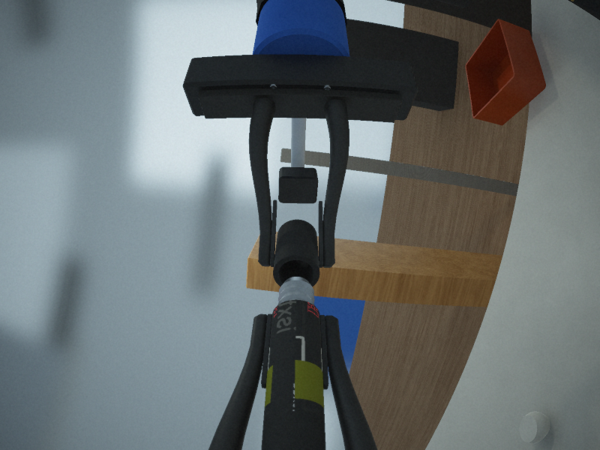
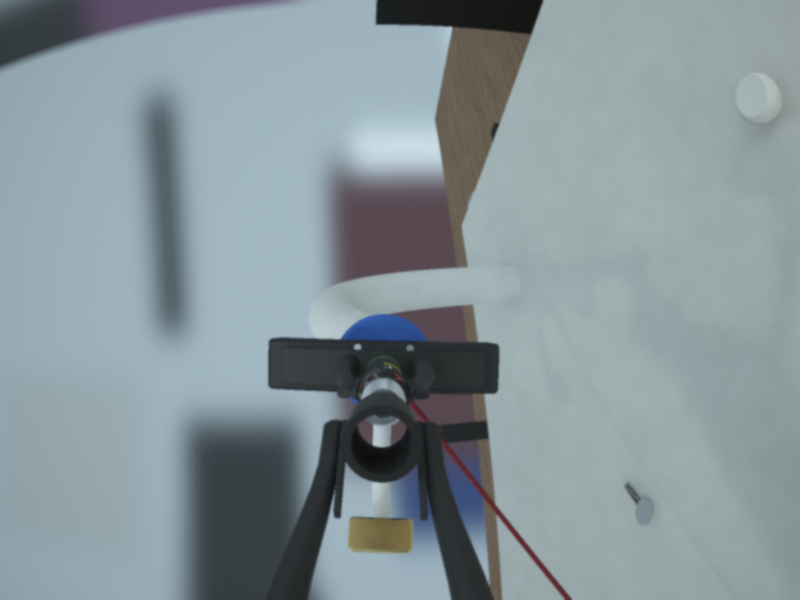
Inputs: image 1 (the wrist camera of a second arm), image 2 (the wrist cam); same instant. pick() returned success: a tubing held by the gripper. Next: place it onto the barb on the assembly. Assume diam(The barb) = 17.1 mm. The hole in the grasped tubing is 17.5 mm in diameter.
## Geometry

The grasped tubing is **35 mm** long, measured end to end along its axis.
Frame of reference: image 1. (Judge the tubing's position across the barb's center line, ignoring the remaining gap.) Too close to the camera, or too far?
Too close.
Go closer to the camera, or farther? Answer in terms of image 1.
Farther.
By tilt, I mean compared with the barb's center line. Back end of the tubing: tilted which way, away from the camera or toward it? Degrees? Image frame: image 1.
Away from the camera, 3°
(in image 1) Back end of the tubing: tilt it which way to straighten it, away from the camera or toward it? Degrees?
Toward the camera, 3°
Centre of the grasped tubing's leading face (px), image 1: [296, 274]
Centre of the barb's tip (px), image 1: [296, 286]
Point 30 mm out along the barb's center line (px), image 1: [297, 250]
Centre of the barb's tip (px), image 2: [383, 406]
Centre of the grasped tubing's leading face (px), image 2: [382, 423]
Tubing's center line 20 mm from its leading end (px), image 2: [382, 434]
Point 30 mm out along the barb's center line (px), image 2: [383, 425]
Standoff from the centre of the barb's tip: 3 mm
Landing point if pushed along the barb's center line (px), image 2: [382, 421]
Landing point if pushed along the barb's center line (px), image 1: [296, 278]
